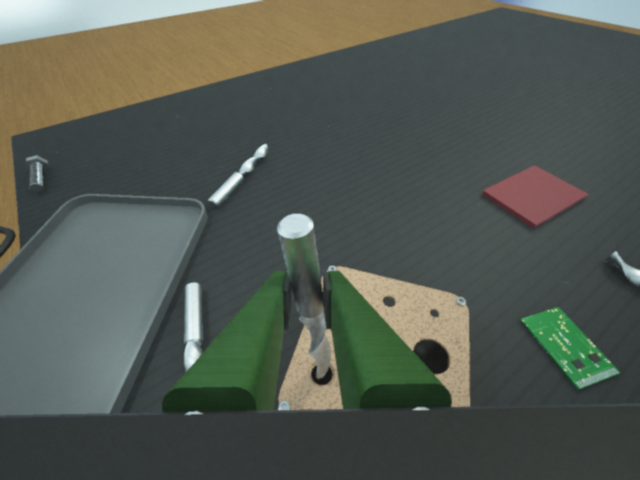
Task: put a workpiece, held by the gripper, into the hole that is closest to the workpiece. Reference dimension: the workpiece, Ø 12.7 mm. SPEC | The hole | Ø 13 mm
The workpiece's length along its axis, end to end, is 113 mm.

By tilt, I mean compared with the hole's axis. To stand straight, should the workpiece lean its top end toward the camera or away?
toward
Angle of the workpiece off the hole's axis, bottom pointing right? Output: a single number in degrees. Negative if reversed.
+5
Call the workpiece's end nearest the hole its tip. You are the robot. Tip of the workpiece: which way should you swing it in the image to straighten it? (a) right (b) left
b
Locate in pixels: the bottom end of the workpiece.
(322, 368)
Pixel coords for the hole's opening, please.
(321, 373)
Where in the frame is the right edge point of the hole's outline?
(332, 373)
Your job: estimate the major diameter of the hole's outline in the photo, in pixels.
23
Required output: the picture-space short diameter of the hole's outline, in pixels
22
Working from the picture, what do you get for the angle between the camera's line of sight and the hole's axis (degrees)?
20
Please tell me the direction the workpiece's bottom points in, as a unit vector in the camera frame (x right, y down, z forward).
[0.11, 0.73, 0.67]
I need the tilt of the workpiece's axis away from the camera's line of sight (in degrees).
25
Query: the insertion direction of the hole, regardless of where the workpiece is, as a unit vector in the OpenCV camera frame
[0.02, 0.68, 0.73]
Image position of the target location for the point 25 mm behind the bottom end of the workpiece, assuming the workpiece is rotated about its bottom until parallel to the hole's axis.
(323, 351)
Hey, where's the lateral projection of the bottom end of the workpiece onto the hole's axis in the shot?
(321, 371)
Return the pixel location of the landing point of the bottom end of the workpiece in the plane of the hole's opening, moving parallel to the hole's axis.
(322, 370)
